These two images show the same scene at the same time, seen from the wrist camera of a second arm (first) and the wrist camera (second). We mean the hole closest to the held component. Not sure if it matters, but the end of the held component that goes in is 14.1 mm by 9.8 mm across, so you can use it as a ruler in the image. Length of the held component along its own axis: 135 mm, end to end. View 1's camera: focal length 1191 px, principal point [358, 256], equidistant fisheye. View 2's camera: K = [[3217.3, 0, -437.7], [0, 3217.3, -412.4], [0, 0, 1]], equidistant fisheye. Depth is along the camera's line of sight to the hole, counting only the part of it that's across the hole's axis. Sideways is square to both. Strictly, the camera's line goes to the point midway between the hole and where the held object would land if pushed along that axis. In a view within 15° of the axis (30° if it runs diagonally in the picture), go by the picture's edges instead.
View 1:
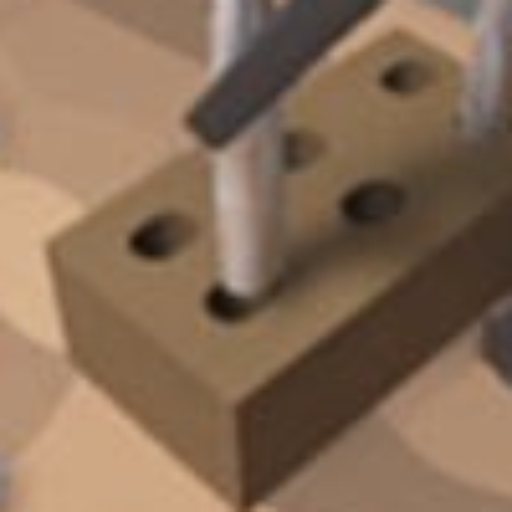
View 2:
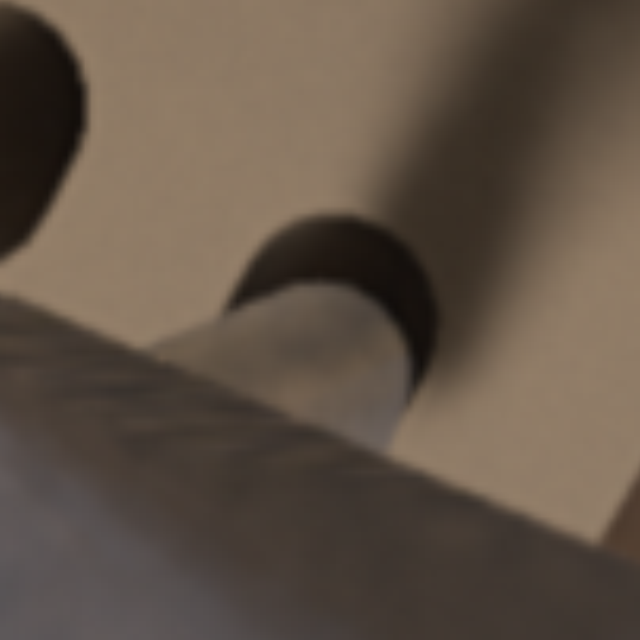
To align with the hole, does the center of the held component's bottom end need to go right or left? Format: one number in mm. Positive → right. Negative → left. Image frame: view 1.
-2.7
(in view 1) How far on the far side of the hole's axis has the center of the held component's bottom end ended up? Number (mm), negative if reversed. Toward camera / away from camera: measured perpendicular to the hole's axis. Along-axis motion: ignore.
-2.4
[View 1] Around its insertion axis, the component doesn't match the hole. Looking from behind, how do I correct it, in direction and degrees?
Clockwise by 9.8°
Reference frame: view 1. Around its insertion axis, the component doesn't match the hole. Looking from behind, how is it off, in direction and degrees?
Counter-clockwise by 9.8°
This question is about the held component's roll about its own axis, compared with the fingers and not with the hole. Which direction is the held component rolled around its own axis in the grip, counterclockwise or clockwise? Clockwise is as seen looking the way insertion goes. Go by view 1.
clockwise
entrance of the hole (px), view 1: [240, 295]
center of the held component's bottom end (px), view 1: [253, 282]
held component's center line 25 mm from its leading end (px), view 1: [250, 189]
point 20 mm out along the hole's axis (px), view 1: [237, 225]
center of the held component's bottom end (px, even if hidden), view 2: [334, 398]
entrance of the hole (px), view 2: [317, 352]
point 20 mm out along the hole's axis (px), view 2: [181, 414]
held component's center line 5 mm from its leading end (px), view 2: [302, 414]
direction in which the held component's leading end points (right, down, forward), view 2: [0.55, 0.05, 0.83]
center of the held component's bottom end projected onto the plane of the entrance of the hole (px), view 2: [372, 378]
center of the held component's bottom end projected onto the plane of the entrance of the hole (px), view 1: [254, 303]
